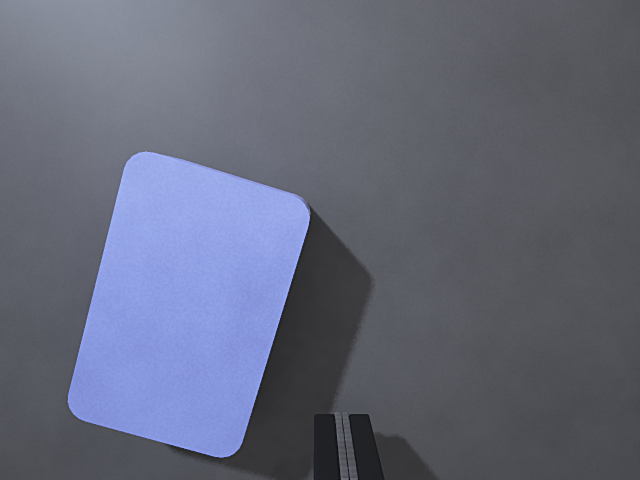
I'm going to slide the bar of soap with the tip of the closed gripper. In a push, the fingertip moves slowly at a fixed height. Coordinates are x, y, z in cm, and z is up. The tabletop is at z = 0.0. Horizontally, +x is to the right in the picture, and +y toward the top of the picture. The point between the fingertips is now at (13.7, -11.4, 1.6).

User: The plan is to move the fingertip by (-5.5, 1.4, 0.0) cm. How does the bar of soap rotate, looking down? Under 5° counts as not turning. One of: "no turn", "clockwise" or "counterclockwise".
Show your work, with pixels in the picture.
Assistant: The push goes from (341, 438) to (183, 401).
In the picture, it goes mostly left.
The center of mass is at (197, 300).
The push's line passes below the center of mass.
Pushing left, below the center of mass, turns it clockwise.
Answer: clockwise
